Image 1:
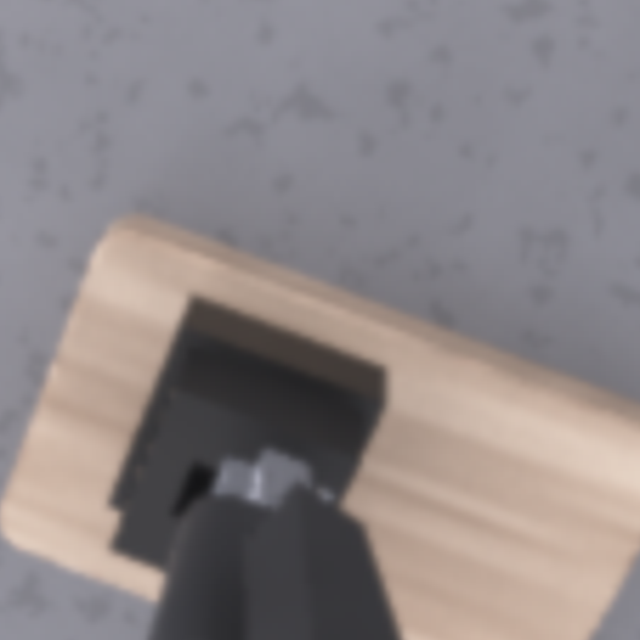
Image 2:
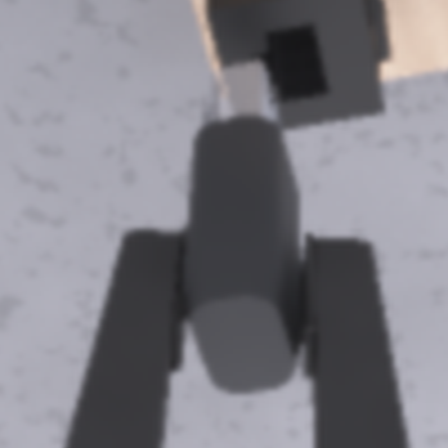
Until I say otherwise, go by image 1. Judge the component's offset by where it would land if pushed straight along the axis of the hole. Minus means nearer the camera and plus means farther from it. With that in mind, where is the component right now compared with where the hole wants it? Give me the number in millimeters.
-5.7 mm
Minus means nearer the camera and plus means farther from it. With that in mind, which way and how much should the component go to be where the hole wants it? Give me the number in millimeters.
+5.7 mm
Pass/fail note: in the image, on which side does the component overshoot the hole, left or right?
Right
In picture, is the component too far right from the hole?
Yes
